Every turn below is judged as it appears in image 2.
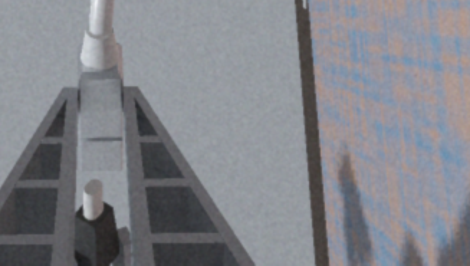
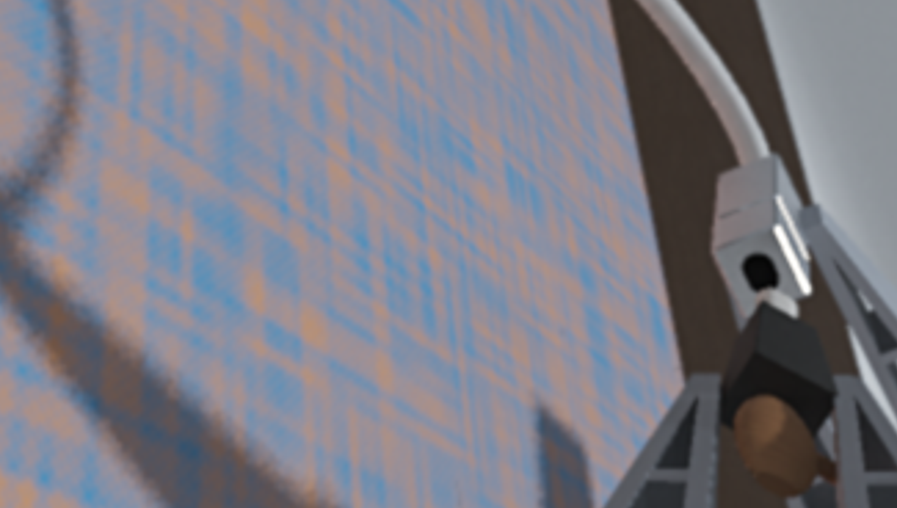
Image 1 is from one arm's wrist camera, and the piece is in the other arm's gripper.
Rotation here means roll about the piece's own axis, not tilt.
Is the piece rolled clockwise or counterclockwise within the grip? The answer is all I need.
Clockwise
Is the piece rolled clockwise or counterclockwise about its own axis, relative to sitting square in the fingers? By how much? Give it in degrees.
Clockwise, 30°
